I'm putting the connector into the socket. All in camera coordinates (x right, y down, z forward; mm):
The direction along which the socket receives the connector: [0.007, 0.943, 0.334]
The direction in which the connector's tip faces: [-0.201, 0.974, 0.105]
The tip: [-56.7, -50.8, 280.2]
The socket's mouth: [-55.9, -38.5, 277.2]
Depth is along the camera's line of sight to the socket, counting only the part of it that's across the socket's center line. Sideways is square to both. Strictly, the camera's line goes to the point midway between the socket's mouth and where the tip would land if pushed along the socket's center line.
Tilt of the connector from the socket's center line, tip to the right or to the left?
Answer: Left
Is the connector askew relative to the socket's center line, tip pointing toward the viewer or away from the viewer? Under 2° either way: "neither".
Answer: Toward
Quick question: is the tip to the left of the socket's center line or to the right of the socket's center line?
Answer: Right
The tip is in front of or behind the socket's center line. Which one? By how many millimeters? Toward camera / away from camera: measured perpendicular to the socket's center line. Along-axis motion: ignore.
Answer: 7 mm behind
